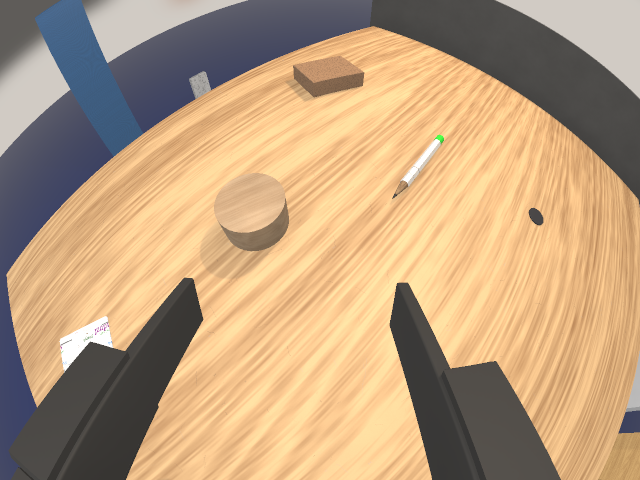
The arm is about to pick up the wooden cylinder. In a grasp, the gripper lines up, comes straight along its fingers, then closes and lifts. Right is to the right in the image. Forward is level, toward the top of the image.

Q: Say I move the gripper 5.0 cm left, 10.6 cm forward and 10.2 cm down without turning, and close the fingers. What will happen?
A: It's held firmly, and lifts cleanly.

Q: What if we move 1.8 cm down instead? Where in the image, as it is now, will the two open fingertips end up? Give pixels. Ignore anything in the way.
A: (214, 311) and (381, 316)

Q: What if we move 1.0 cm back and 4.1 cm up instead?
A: (128, 291) and (443, 302)
